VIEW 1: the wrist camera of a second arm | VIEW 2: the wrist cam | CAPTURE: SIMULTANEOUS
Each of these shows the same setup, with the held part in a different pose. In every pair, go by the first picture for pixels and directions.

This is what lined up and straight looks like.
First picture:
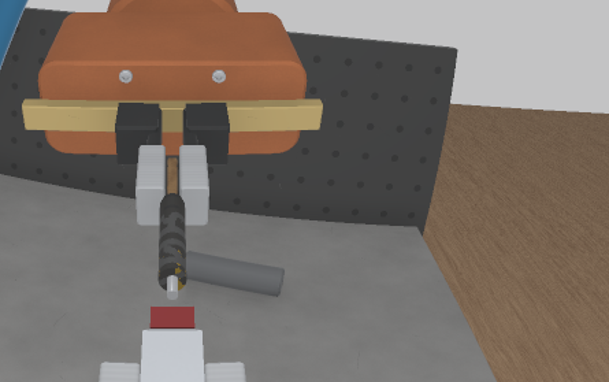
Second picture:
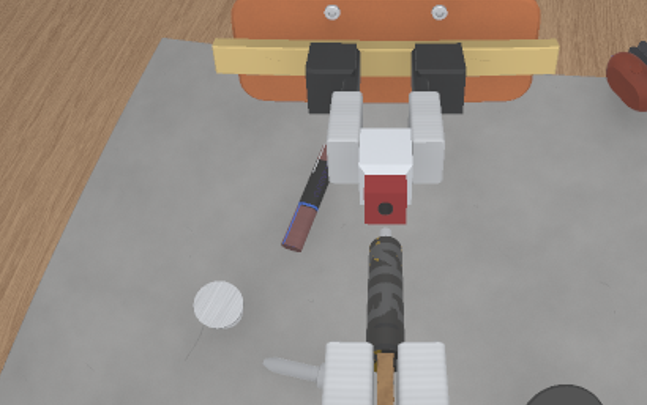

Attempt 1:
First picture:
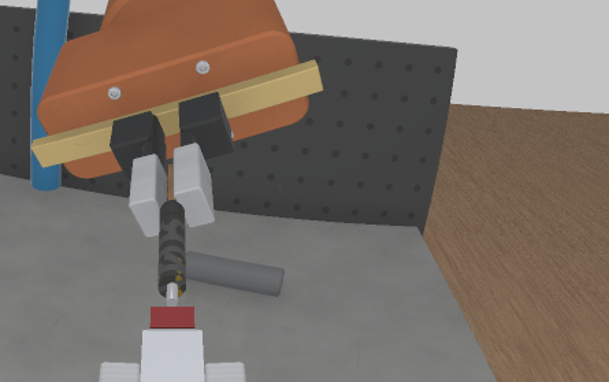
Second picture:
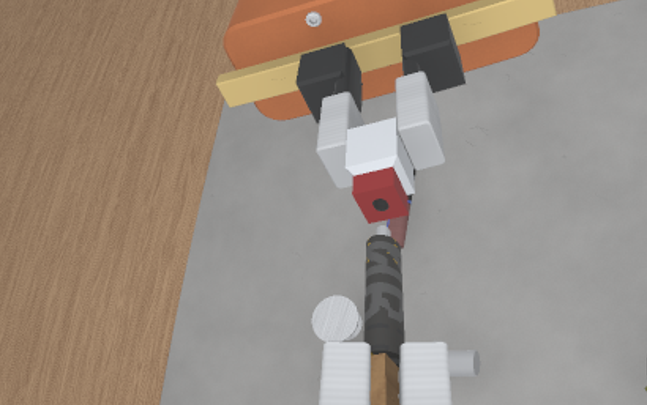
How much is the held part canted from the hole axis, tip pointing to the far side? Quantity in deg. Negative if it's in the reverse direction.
0
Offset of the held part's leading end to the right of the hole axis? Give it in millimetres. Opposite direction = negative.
-0.1
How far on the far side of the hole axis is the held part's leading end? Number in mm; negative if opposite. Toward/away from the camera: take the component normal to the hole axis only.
1.6

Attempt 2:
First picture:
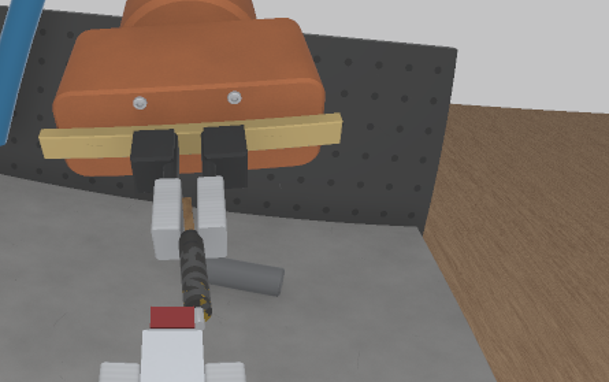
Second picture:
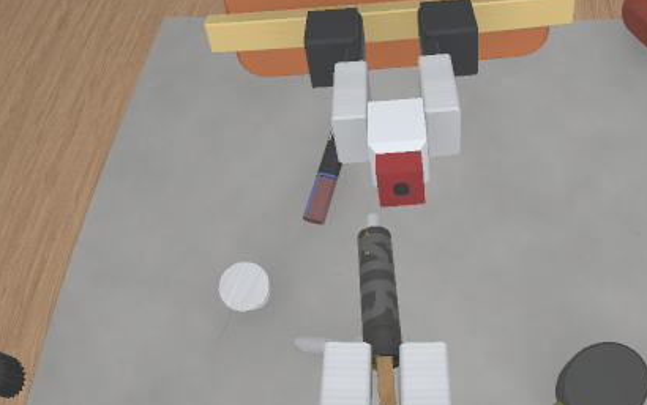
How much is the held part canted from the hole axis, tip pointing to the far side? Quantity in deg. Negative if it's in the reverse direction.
-6
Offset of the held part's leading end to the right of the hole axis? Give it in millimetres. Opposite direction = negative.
6.5
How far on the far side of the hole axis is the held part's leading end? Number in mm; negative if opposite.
6.5

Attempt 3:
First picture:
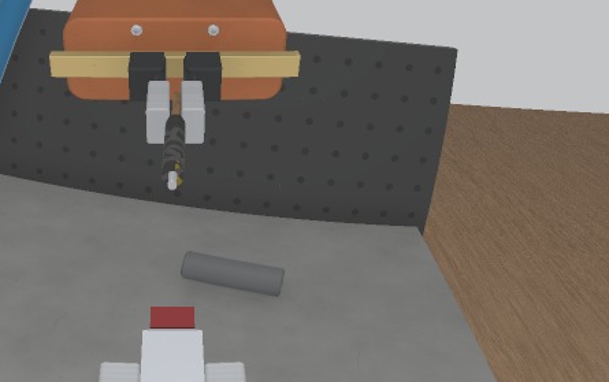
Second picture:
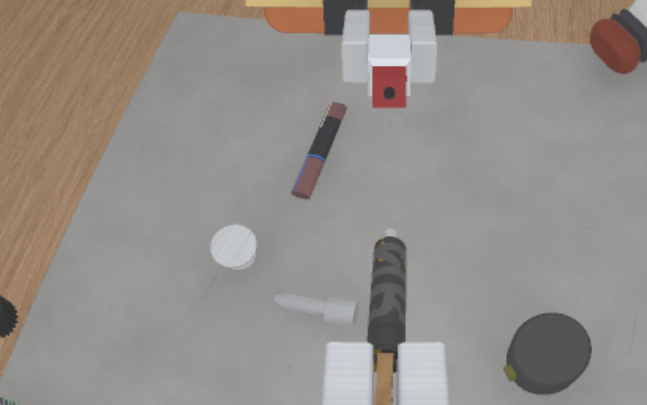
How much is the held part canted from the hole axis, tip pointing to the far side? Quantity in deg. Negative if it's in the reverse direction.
0
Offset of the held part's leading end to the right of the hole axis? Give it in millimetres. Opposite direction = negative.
-0.1
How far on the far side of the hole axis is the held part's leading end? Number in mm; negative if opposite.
1.6
